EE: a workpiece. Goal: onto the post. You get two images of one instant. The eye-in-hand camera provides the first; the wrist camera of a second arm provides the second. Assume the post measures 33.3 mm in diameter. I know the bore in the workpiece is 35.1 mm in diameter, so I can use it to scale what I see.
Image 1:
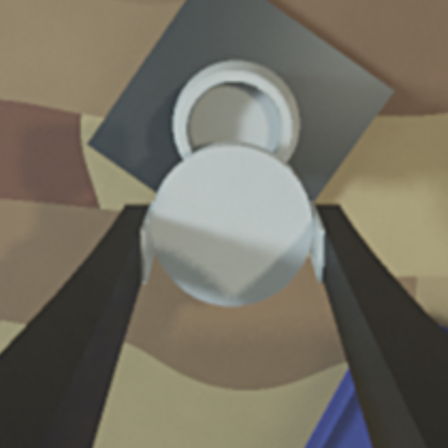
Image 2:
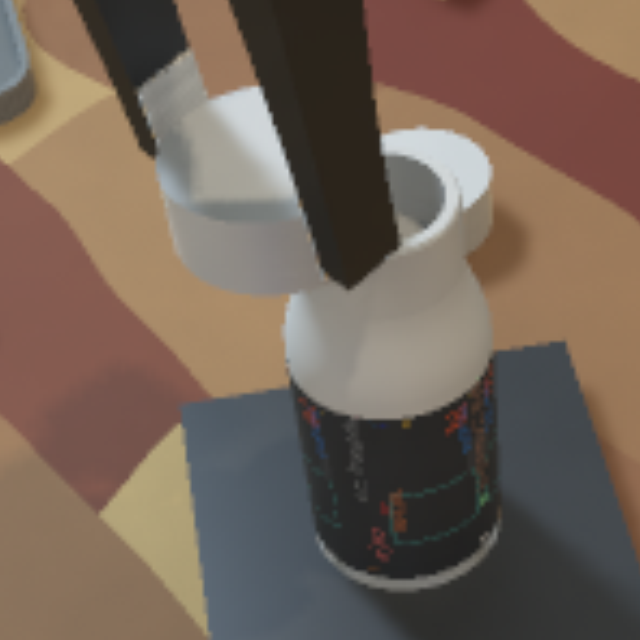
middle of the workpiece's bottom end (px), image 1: [234, 213]
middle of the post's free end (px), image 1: [234, 129]
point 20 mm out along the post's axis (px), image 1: [232, 133]
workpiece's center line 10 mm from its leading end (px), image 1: [232, 221]
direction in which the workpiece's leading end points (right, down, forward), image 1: [0.05, -0.05, 1.00]
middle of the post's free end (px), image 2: [373, 198]
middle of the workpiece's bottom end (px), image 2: [282, 224]
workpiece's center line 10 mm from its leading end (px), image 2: [274, 179]
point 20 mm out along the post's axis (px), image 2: [364, 111]
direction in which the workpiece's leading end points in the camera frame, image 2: [0.05, 0.66, 0.75]
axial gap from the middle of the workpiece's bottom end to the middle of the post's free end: 8 mm
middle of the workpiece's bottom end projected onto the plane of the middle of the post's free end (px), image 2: [287, 258]
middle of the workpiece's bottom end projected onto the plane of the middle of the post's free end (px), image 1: [235, 208]
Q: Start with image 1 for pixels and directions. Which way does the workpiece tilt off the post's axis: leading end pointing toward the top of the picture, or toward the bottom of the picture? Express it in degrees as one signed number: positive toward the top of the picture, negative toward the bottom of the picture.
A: 0
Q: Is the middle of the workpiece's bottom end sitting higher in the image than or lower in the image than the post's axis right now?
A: lower
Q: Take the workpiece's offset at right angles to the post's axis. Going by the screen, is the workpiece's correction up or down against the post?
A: The correction is up on the screen.
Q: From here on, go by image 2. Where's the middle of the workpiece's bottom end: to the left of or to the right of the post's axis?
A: left
